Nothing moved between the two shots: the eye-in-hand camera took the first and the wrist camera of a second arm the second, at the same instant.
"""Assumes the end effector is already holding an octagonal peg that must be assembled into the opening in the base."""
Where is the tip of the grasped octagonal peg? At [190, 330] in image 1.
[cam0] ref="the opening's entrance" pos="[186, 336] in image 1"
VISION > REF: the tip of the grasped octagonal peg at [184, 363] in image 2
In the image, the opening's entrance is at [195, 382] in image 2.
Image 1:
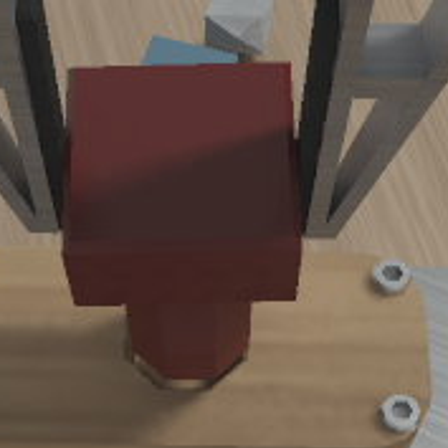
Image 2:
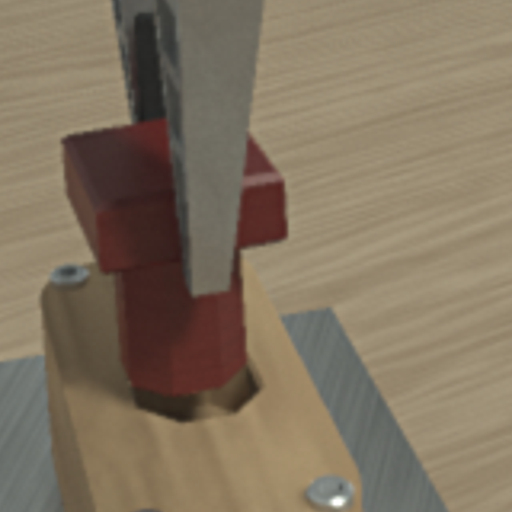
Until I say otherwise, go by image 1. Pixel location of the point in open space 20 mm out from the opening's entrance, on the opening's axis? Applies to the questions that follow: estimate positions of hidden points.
[184, 244]
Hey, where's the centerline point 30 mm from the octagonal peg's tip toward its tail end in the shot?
[181, 174]
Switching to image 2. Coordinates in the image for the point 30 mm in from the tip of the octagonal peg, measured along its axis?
[170, 176]
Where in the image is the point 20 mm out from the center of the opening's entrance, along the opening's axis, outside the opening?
[189, 262]
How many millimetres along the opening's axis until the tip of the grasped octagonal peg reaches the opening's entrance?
4 mm
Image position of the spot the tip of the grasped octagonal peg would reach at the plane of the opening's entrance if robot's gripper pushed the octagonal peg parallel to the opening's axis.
[185, 387]
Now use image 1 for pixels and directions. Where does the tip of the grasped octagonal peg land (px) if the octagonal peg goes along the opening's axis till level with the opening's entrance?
[190, 345]
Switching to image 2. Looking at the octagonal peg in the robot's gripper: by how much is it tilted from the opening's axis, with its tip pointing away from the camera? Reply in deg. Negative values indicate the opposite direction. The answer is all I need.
-2
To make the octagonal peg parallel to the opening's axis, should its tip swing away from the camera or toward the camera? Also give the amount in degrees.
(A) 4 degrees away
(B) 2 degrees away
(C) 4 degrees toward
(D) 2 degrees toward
B
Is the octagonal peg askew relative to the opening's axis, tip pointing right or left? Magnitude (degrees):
Right, 1 degree
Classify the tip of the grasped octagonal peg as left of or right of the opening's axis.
Left
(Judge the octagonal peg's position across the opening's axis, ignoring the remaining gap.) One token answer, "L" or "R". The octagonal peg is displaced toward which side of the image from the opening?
L
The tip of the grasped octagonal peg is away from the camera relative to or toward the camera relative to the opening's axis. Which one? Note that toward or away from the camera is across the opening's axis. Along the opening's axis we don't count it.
Toward
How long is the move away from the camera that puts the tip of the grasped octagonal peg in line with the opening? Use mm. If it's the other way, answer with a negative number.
1
